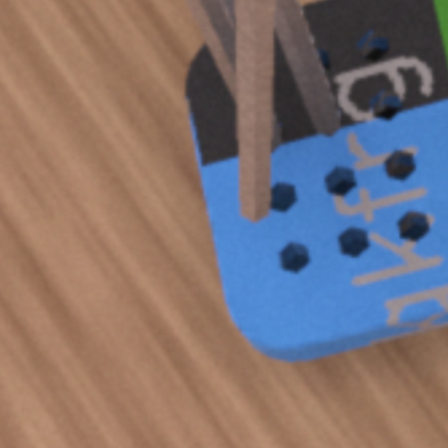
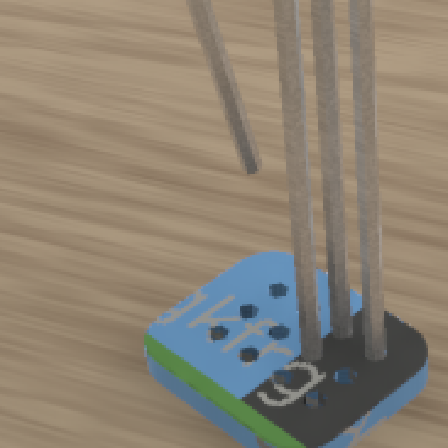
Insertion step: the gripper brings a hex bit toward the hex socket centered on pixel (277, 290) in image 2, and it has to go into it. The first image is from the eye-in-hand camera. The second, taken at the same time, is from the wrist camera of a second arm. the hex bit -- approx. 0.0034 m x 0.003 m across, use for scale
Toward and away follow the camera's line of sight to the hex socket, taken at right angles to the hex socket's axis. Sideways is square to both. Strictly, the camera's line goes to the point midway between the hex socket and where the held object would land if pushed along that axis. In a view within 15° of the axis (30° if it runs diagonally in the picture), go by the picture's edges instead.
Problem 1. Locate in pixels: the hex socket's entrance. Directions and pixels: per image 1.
[294, 257]

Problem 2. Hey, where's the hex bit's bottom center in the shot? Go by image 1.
[254, 207]

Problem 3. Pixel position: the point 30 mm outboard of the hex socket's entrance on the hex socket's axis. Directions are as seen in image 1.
[237, 149]

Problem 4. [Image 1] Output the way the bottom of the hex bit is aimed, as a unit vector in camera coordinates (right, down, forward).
[0.00, 0.20, 0.98]

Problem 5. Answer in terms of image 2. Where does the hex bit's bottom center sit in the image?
[253, 167]

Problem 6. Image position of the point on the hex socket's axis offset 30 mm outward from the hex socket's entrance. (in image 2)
[265, 147]

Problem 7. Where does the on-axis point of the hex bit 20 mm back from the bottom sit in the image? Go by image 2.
[223, 78]

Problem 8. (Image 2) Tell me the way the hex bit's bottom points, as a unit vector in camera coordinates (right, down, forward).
[0.24, 0.68, 0.70]

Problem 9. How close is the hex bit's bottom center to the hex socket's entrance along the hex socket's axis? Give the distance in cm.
2.4 cm

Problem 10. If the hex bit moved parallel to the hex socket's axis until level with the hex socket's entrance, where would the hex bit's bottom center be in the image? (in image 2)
[263, 280]

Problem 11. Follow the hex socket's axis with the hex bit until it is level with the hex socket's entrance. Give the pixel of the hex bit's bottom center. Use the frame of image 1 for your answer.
[298, 287]

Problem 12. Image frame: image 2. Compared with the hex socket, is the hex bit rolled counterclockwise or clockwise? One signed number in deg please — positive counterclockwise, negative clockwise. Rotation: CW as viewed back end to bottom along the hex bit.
-11

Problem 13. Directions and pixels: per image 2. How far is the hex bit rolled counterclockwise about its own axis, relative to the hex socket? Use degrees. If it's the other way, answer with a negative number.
-11

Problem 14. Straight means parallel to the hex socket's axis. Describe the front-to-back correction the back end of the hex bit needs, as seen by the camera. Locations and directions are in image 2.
Leaning away from the camera

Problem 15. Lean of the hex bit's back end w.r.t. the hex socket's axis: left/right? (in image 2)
Left

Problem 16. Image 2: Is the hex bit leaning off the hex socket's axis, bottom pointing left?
No

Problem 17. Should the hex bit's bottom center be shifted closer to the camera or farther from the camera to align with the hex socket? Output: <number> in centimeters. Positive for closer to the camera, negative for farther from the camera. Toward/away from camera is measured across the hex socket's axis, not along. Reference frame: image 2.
0.3

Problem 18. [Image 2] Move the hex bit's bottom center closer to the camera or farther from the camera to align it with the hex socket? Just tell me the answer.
Closer
